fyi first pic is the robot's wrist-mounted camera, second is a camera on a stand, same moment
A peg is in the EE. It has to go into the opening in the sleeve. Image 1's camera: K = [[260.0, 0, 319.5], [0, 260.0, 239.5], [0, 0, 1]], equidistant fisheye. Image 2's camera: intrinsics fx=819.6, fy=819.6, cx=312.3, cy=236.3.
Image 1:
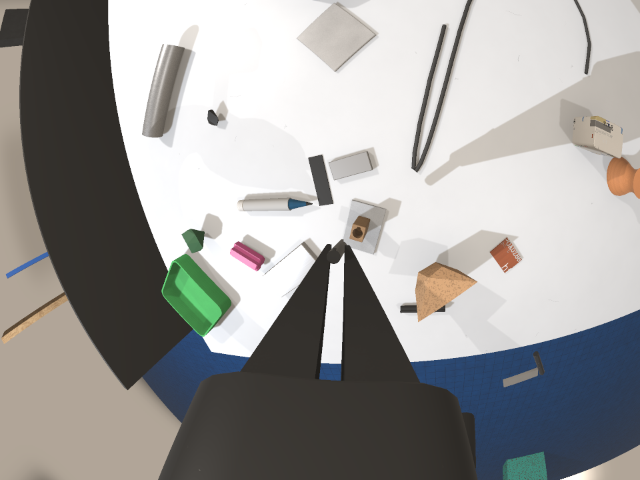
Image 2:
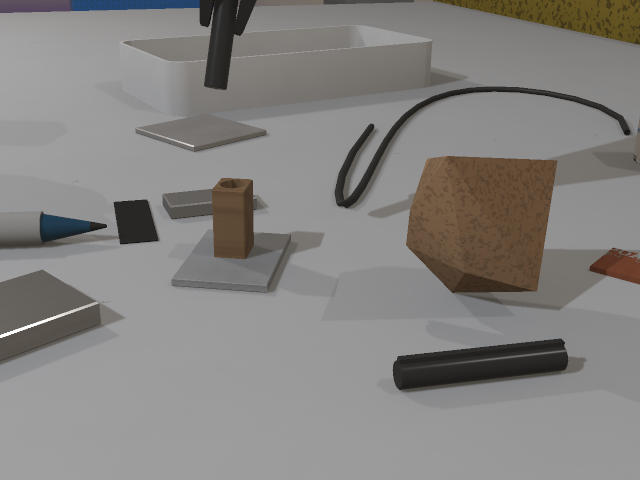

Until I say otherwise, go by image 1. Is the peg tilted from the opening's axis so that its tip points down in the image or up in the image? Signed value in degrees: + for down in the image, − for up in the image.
+16
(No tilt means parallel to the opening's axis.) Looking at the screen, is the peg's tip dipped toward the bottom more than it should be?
Yes
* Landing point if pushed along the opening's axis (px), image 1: [351, 231]
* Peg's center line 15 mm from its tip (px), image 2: [220, 46]
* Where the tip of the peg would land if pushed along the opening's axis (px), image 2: [218, 183]
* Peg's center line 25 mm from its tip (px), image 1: [338, 250]
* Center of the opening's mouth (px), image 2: [232, 184]
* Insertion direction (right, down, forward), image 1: [0.33, -0.36, 0.87]
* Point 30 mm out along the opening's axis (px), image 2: [230, 104]
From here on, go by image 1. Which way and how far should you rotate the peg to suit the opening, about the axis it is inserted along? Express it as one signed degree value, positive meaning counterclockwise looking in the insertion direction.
-9°
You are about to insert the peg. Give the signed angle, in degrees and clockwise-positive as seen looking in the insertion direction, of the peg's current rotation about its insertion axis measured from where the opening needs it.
-9°
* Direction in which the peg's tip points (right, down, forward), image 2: [-0.14, 0.99, 0.09]
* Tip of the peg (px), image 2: [215, 88]
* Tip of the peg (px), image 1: [341, 246]
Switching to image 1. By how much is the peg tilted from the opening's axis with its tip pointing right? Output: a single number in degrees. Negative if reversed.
-8
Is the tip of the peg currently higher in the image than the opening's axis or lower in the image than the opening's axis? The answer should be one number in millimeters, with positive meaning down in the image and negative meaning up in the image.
-1
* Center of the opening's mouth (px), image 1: [357, 233]
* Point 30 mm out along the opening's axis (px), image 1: [350, 246]
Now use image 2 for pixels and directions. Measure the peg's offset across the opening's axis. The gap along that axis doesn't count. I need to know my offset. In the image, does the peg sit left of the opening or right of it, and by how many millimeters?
Left of it, 5 mm
